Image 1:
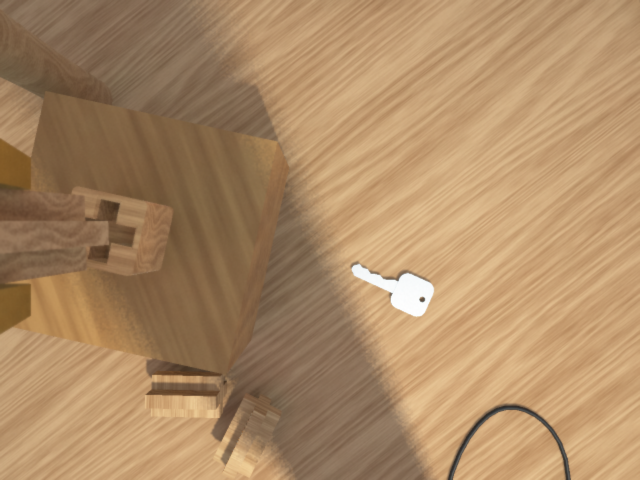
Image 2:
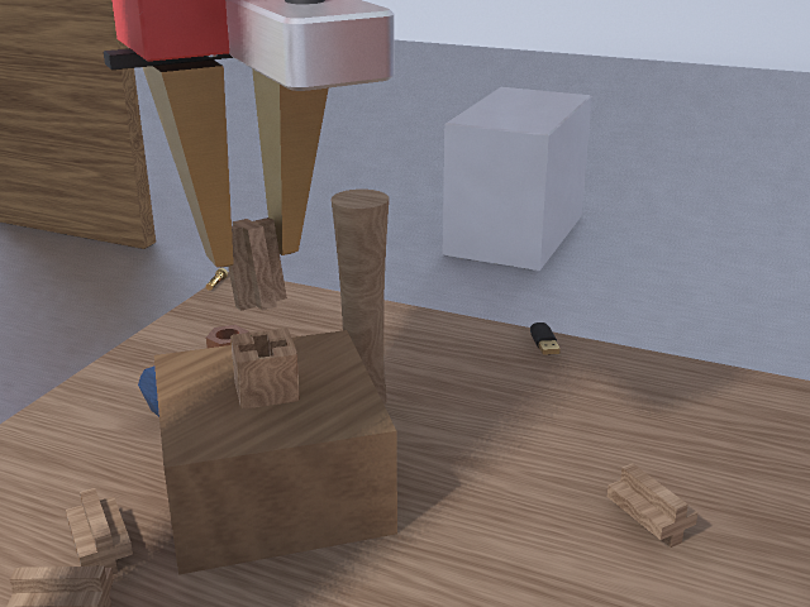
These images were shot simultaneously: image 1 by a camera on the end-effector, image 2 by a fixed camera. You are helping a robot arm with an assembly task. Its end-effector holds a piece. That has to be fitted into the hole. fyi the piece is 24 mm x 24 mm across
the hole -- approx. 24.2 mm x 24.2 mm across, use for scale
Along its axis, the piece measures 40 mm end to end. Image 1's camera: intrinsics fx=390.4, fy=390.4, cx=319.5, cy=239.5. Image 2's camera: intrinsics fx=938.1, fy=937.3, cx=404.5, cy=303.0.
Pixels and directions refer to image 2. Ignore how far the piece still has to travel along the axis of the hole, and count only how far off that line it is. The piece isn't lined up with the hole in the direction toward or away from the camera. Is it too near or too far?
Too near

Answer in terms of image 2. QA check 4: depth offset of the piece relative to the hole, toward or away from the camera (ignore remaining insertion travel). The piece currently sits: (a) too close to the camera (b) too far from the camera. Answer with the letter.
a

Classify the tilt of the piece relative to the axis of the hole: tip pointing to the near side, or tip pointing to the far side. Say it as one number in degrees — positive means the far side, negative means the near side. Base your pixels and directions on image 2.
-8.2

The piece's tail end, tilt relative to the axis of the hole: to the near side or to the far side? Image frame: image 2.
far side

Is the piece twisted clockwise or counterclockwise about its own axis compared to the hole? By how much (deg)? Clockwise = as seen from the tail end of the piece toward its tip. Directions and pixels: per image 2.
counterclockwise, 12.4 degrees

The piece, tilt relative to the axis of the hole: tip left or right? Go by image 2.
right

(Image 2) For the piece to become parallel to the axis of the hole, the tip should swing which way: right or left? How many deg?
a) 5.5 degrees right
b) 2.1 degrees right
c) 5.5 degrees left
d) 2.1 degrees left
c

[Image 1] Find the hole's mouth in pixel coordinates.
(102, 231)

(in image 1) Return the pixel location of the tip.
(75, 233)

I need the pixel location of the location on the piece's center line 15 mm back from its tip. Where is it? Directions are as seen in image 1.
(33, 234)

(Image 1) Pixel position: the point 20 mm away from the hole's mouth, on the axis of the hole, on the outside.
(69, 229)

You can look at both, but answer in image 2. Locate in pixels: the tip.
(261, 302)

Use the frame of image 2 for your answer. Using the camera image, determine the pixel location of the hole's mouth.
(263, 344)

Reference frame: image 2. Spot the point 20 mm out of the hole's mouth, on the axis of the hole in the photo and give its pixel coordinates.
(260, 309)

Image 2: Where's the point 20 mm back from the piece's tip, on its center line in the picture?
(254, 263)

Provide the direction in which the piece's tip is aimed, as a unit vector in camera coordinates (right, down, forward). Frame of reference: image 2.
[0.12, 0.94, 0.32]

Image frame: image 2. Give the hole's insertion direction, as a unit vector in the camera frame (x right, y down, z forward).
[0.00, 0.90, 0.44]

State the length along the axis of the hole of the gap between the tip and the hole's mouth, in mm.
26.3 mm

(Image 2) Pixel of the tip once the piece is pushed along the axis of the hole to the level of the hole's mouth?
(265, 350)

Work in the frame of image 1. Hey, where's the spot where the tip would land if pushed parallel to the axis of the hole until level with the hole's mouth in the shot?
(118, 234)

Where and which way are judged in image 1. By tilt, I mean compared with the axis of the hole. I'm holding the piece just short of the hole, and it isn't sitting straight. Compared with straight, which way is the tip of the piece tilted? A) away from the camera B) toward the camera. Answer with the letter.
B

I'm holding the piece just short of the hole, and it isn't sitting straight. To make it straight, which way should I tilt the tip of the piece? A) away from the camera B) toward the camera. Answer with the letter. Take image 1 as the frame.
A
